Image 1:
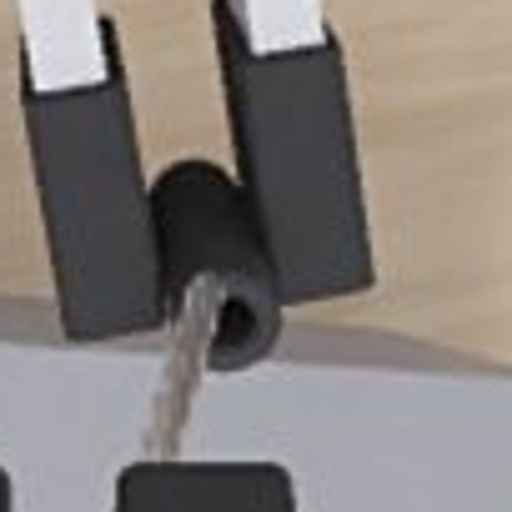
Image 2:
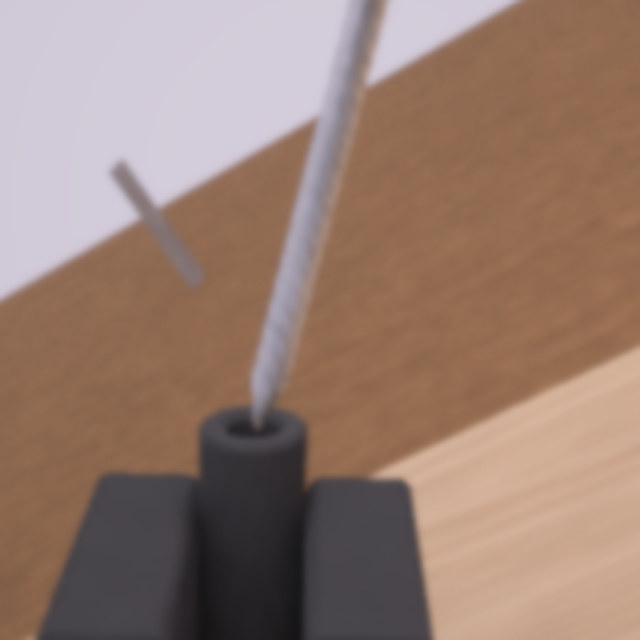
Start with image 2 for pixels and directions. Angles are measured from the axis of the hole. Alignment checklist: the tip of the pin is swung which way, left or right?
left

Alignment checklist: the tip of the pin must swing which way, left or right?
right

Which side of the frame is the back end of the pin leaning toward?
Right

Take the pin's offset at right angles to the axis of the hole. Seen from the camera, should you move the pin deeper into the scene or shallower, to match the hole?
Deeper

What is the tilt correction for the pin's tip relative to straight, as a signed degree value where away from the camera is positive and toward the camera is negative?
-3°

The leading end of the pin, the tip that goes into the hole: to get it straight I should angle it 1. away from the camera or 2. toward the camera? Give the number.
2

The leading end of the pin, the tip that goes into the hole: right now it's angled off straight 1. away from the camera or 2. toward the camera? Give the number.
1
